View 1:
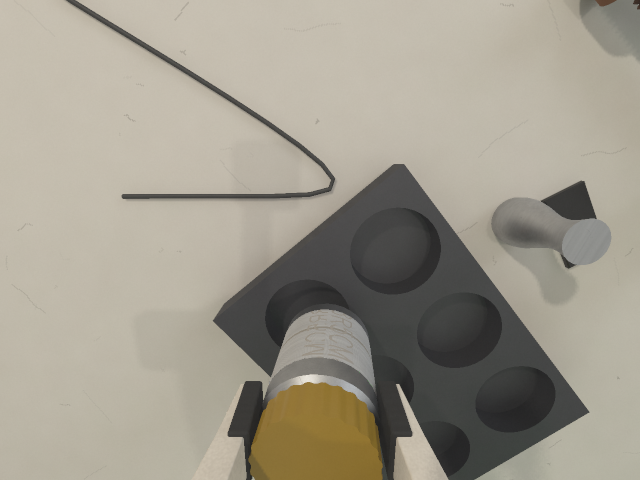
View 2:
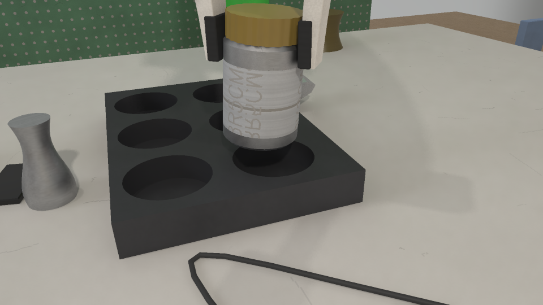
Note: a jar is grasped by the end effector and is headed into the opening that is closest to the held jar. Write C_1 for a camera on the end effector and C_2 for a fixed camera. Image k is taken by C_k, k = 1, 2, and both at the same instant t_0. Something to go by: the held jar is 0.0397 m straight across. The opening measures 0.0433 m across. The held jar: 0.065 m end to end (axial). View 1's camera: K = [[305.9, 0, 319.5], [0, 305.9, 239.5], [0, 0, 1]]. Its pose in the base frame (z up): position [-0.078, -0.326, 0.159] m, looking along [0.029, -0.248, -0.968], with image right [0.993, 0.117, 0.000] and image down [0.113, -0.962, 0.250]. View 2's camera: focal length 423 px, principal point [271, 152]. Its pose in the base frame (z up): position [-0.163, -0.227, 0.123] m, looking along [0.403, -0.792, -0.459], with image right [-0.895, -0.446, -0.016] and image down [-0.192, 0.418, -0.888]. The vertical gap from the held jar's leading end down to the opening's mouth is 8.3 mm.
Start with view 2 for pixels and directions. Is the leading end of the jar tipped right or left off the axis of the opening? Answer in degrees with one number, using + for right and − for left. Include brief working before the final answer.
Leading end at [260, 134]
50 mm back along its center line: [264, 41]
If it were straight, that would be at [257, 41]
The difference has a component of 7.5 px right
At about 2.08 px/mm, that's 7.5 / 2.08 = 3.6 mm
Its rear end leans asin(3.6 / 50) = 4° that way, so its leading end points left
=> -4
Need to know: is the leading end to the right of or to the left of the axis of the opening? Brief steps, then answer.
Leading end at [260, 134], opening at [273, 156]
Gap along the axis ≈ 8.3 mm
Pushed straight in, it lands at [260, 148]
Its miss has a component of 12.8 px left
Scale that way ≈ 1.86 px/mm
Offset = 12.8 / 1.86 = 6.9 mm
=> left
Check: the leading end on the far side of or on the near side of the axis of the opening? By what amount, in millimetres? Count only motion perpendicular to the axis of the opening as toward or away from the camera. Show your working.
View 2: leading end at [260, 134], opening at [273, 156]
View 1: leading end at [327, 339], opening at [307, 319]
Let g be the gap along the axis, d the offset away from view 2's camera, and s the offset to the right in view 2
s ≈ -6.9 mm
In view 2 it looks 11.5 mm out along the axis: 0.88 g + 0.47 d + 0.01 s = 11.5
In view 1 it looks 8.6 mm out along the axis: 0.49 g + 0.79 d + 0.38 s = 8.6
Solving: g = 8.3 mm, d = 9.0 mm
=> 9.0 mm to the far side
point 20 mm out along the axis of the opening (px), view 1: [306, 342]
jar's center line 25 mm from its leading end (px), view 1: [323, 374]
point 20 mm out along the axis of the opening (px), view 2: [272, 121]
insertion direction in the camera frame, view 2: [0.02, 0.89, 0.46]
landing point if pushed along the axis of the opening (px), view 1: [326, 330]
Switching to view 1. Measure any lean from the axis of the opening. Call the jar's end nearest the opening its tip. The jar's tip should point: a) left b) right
a
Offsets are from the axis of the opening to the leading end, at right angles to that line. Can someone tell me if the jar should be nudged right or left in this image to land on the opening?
It should be nudged left.
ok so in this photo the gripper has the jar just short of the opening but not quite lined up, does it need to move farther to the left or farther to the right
farther to the left
